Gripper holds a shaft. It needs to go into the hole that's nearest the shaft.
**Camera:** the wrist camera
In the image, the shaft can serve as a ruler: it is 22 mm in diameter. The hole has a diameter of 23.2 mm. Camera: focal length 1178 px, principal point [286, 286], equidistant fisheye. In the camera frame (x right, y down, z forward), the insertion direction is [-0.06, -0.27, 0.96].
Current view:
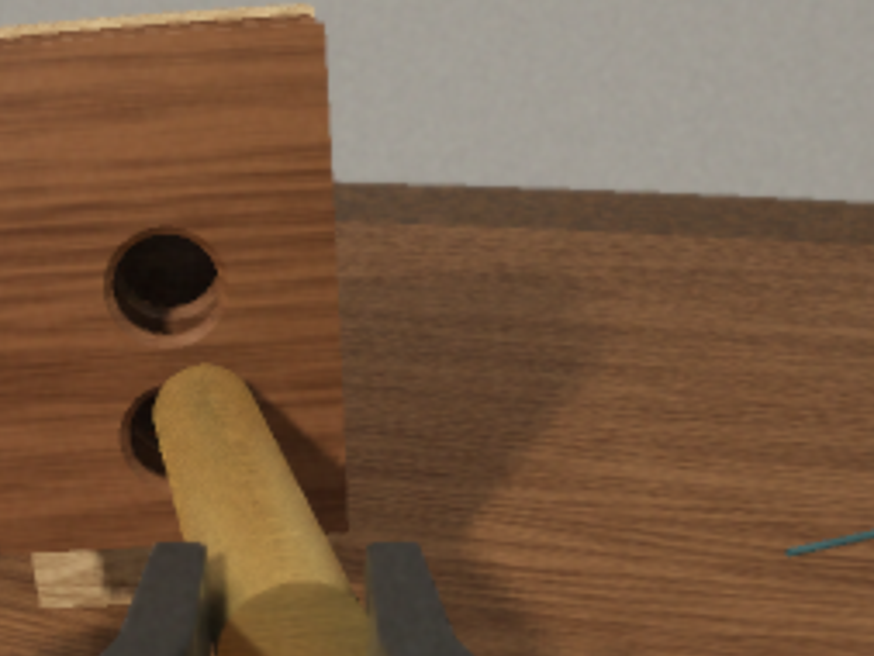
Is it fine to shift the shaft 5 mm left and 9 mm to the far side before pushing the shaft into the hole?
Not yet. Tilt the shaft's back end 7° left and 3° to the far side, pivoting on its leading end. Then make that move, and push it straight in.
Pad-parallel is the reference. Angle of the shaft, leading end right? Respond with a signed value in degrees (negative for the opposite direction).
-11
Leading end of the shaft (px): [204, 413]
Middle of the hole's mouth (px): [179, 439]
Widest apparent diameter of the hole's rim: 103 px
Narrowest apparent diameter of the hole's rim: 94 px
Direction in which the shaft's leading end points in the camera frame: [-0.19, -0.23, 0.95]
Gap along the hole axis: 6 mm
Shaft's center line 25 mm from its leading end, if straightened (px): [203, 460]
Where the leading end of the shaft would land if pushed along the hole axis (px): [204, 403]
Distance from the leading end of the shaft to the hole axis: 10 mm
